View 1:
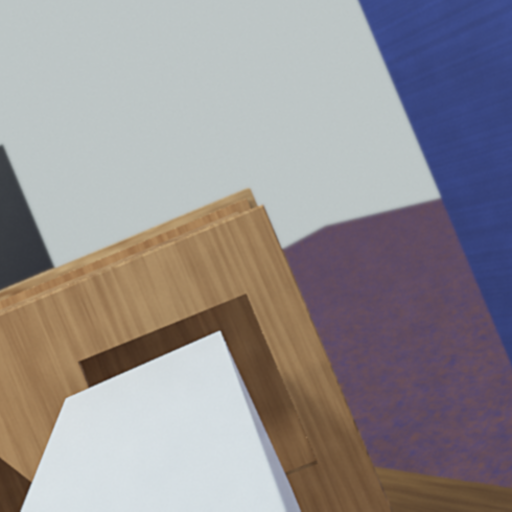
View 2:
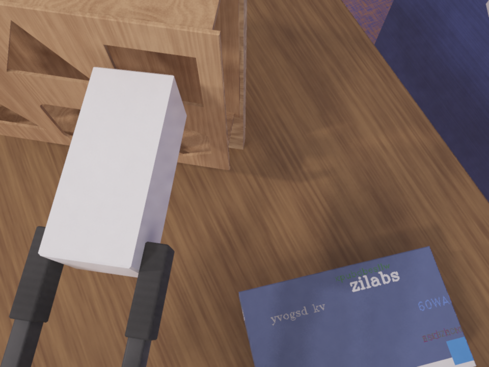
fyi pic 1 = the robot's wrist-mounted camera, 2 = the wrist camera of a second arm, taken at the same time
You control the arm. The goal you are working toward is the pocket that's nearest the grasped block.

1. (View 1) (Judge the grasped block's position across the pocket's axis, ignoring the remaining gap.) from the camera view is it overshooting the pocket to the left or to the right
to the left

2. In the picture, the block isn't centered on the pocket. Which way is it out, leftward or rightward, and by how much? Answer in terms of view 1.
Leftward, 4 mm

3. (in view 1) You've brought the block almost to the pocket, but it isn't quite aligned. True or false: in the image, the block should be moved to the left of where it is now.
False

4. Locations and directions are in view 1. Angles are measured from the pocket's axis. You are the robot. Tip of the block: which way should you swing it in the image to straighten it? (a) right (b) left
a

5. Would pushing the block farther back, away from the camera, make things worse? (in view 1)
Yes

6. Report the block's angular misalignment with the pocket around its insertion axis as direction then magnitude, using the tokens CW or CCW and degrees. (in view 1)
CCW 2
